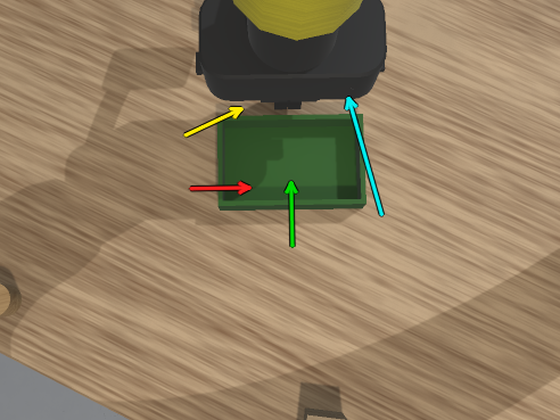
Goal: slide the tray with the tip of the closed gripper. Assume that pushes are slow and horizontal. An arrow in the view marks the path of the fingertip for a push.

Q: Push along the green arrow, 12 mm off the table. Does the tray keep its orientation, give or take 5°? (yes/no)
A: yes
